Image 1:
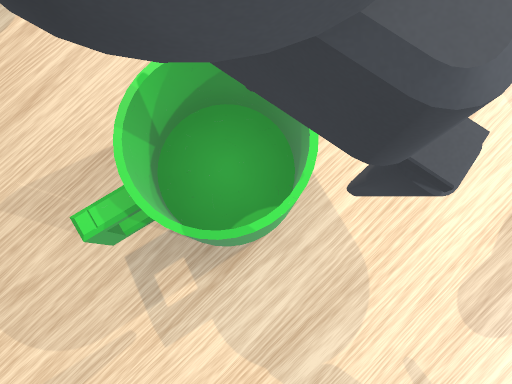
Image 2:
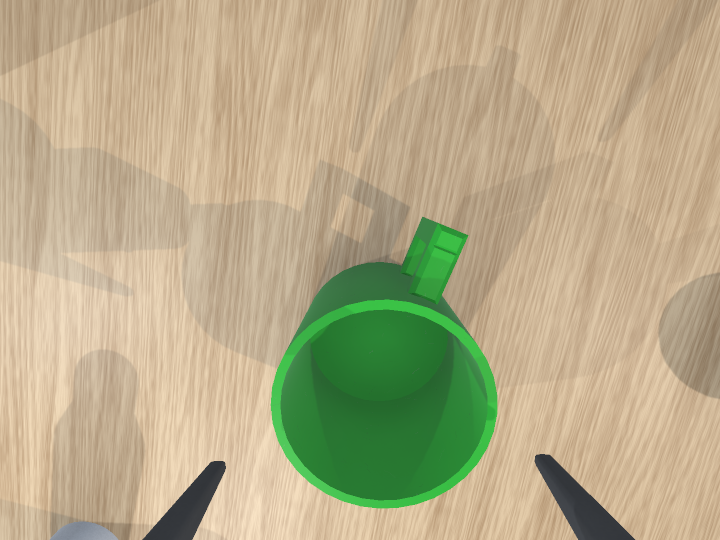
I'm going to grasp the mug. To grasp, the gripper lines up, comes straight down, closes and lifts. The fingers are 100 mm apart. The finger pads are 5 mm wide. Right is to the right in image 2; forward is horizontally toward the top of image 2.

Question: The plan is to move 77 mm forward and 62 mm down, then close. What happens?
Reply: A finger catches its edge, and pushes it aside.
